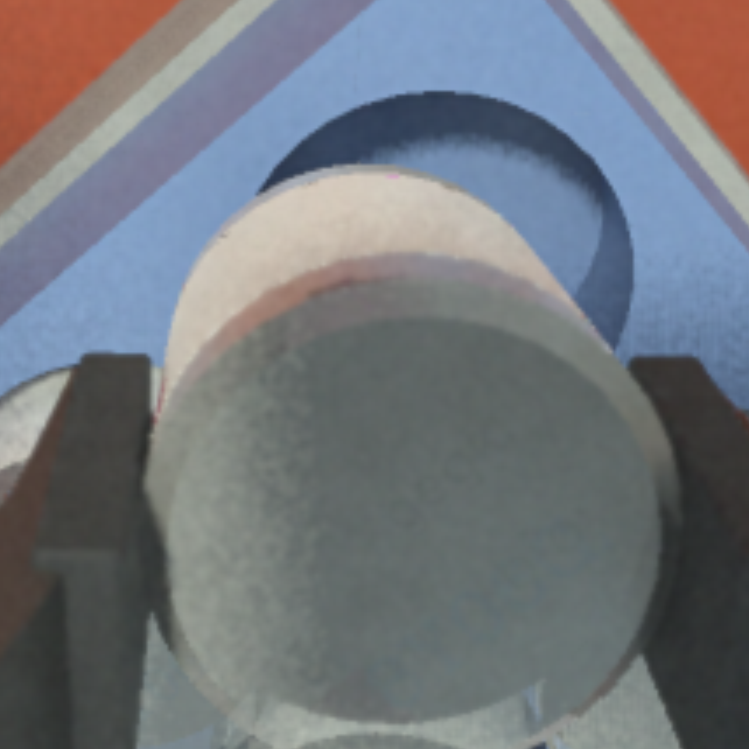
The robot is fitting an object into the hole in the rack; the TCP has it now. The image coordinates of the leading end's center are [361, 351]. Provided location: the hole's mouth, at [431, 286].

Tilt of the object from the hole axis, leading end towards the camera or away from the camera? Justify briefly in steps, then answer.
If it were straight, the object would be seen about 25° from end-on
It's seen about 17° from end-on
Its back end leans 25 - 17 = 8° towards the camera, so its leading end points away from the camera
Final answer: away
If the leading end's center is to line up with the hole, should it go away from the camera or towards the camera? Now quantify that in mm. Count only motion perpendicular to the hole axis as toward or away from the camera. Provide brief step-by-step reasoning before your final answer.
Leading end at [361, 351], hole at [431, 286]
Gap along the axis ≈ 12.4 mm
Pushed straight in, it lands at [361, 301]
Its miss has a component of 9.7 px away from the camera
Scale that way ≈ 9.0 px/mm
Offset = 9.7 / 9.0 = 1.1 mm
Final answer: 1.1 mm towards
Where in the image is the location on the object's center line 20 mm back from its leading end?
[378, 420]
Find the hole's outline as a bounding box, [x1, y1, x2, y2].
[234, 91, 633, 460]
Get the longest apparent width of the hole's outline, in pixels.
400
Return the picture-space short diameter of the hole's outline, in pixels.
366
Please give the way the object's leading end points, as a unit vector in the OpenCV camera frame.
[0.01, -0.32, 0.95]
